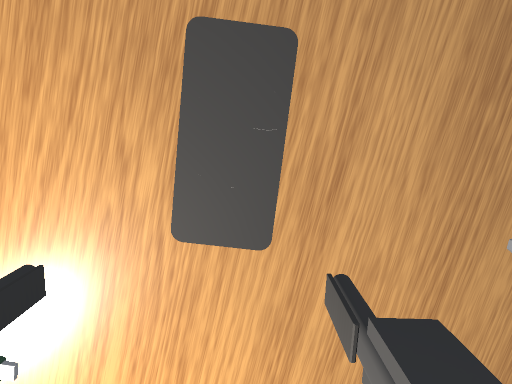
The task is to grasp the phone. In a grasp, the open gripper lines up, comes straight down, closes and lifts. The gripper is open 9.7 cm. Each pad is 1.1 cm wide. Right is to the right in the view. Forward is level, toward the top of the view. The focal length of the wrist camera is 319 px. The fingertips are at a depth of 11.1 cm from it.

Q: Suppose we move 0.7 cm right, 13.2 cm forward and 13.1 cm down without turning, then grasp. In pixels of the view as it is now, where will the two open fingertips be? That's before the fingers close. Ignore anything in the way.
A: [157, 11] and [300, 17]

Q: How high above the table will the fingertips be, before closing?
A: 0.6 cm

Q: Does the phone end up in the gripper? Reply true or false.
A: false

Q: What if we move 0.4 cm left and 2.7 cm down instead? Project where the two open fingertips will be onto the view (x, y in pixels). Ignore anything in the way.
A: [77, 252] and [302, 259]

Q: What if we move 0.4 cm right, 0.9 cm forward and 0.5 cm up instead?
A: [43, 261] and [341, 270]

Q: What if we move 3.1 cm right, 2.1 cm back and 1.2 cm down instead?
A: [149, 316] and [393, 323]

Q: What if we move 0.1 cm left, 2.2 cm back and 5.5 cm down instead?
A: [115, 272] and [298, 278]
